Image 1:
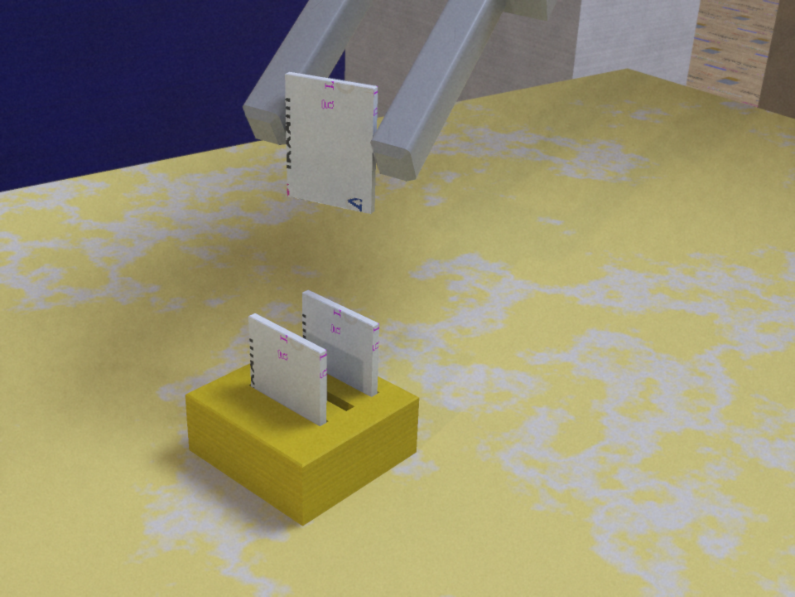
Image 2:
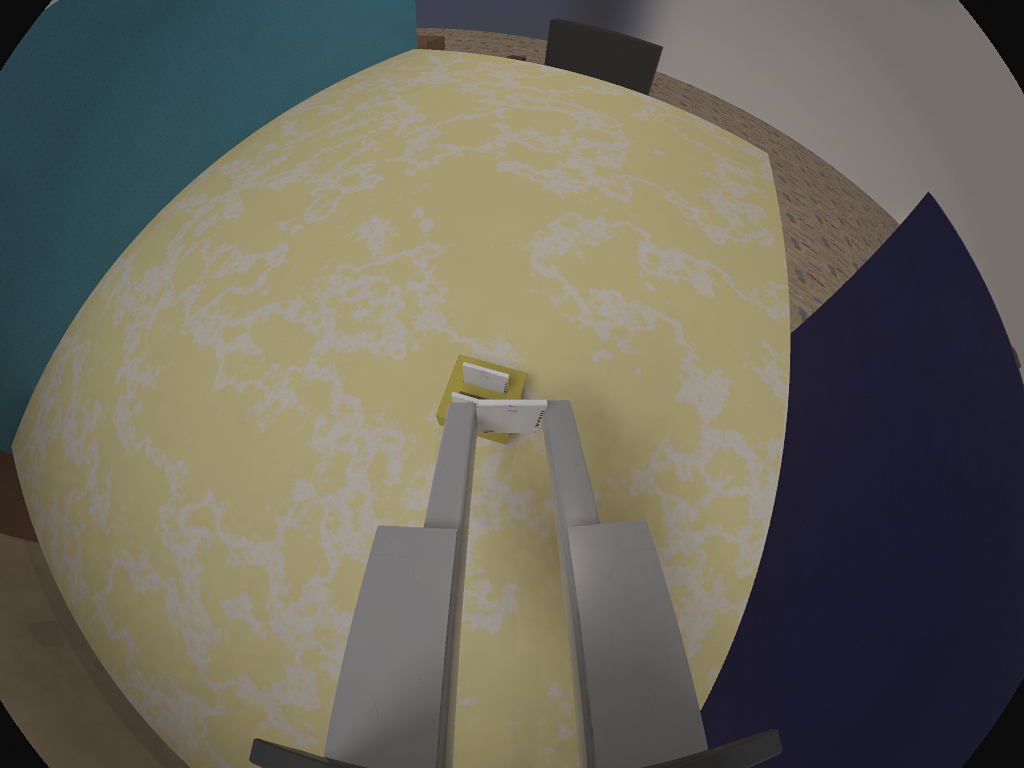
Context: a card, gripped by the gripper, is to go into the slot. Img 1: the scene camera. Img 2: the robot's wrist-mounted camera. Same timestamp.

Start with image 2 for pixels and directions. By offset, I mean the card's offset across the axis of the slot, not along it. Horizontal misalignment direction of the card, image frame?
right
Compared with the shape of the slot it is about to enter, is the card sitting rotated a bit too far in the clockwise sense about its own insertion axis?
No
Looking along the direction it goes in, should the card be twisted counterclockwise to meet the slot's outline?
No.
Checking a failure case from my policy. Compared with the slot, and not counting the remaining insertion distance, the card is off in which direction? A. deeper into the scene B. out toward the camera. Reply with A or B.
B
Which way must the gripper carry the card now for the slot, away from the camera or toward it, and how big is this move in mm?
Away from the camera, 27.9 mm.
